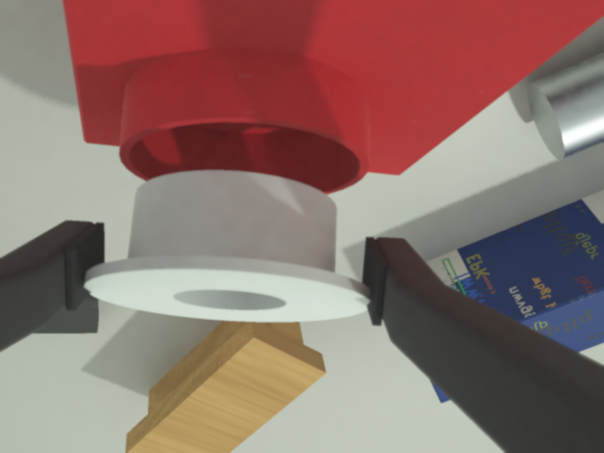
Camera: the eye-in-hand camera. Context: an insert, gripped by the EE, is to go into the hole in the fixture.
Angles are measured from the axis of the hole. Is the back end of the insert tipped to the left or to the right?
left
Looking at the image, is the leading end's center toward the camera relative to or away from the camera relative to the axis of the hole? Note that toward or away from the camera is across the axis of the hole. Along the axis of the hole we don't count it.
Away
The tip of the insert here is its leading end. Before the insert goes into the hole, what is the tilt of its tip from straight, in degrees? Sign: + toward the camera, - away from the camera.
-2°
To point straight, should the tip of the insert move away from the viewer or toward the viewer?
toward
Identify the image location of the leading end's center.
(237, 206)
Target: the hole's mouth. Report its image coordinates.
(246, 167)
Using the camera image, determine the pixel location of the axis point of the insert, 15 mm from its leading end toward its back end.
(231, 285)
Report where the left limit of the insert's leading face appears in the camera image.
(136, 199)
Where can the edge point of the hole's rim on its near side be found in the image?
(248, 122)
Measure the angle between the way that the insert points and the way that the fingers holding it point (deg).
60°
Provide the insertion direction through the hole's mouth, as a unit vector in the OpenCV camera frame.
[0.02, -0.97, 0.24]
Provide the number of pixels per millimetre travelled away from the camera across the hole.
1.8
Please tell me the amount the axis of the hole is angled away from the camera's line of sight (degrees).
71°
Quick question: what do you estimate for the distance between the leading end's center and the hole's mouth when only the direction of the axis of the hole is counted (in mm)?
7 mm
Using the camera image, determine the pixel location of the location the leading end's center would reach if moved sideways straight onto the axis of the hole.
(244, 202)
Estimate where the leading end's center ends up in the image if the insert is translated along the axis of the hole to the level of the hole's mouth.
(238, 172)
